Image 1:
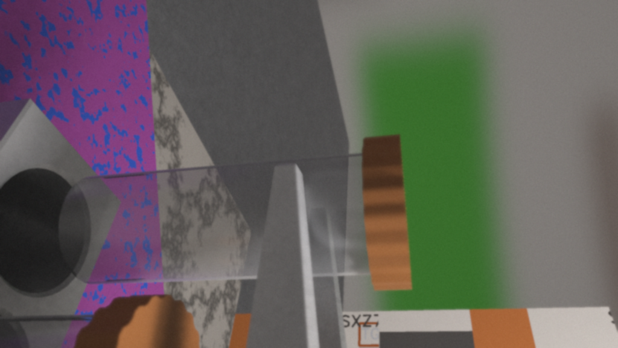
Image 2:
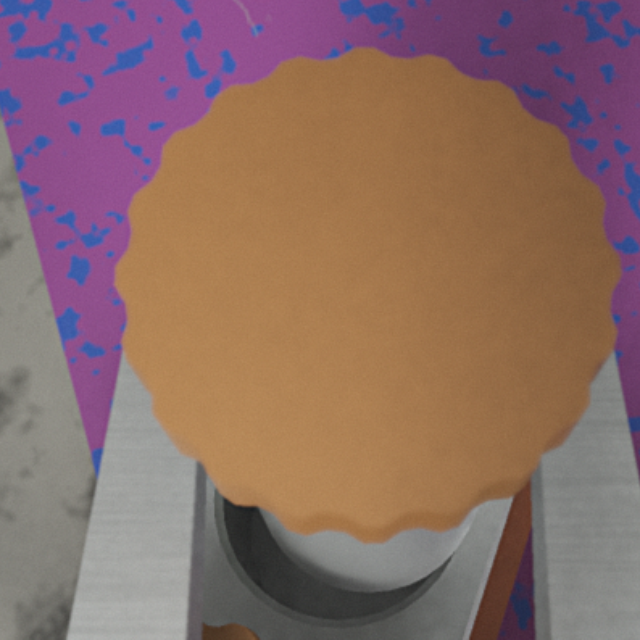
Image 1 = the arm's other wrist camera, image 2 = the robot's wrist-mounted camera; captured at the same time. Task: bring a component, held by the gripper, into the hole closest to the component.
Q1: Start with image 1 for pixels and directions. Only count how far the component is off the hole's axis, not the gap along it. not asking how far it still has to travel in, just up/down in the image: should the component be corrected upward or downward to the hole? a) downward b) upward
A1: b

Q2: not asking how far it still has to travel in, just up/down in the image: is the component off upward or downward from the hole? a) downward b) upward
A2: a

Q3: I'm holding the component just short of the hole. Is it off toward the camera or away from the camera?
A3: It's off away from the camera.

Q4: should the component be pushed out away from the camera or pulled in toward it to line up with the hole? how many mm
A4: pulled in toward the camera, 4.1 mm
